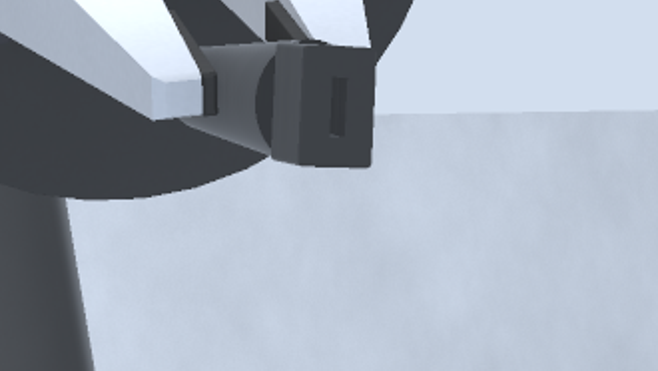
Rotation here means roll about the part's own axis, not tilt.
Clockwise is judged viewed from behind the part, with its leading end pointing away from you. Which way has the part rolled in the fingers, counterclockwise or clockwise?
counterclockwise
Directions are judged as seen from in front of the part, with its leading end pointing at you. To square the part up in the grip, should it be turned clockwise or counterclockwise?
counterclockwise
